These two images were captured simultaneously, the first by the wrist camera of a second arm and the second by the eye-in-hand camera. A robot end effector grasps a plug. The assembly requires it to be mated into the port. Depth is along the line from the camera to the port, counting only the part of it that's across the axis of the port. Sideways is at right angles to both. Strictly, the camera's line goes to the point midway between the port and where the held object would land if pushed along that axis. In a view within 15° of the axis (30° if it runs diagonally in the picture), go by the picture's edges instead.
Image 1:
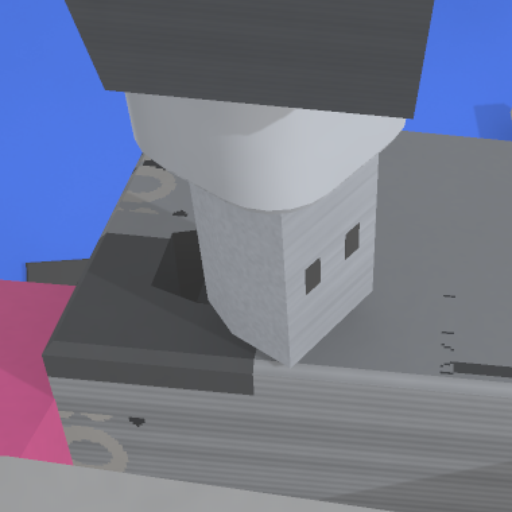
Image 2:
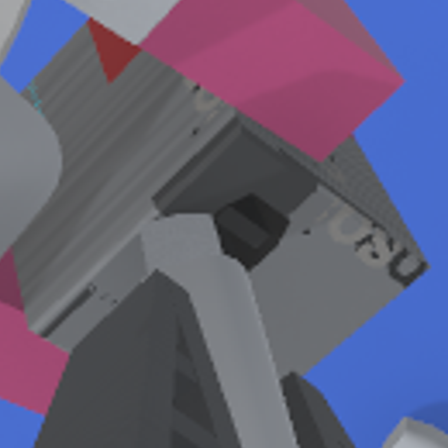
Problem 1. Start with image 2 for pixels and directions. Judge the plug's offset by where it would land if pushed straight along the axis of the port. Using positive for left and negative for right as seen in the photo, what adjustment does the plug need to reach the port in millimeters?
-6.4 mm

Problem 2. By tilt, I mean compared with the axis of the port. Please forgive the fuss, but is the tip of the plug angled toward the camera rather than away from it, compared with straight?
No

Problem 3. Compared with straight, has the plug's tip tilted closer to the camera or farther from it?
Farther from the camera.

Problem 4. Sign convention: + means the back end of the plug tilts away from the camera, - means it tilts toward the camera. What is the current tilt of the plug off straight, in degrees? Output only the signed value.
-7

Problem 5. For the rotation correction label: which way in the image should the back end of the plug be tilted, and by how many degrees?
Right, 4°

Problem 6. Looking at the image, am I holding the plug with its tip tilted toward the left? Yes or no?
No

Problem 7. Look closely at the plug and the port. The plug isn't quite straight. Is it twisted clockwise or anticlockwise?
clockwise

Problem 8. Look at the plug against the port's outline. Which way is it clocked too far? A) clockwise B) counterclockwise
A
